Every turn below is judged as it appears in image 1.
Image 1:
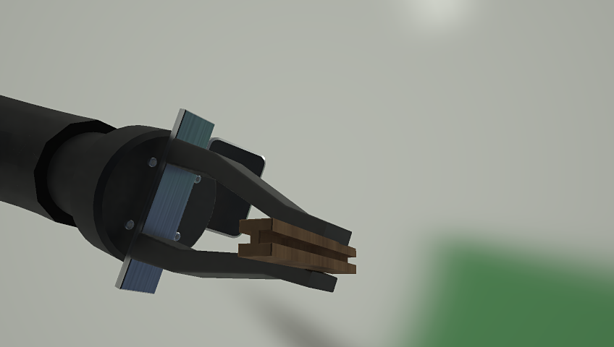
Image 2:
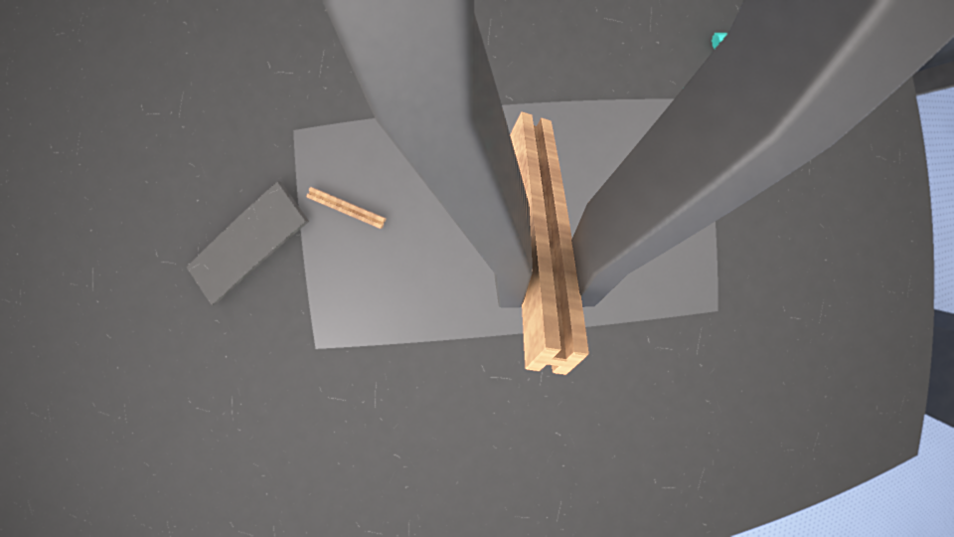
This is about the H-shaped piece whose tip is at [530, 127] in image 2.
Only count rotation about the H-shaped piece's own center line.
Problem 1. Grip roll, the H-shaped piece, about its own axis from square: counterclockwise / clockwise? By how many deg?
19° counterclockwise

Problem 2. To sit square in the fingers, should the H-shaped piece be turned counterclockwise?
no
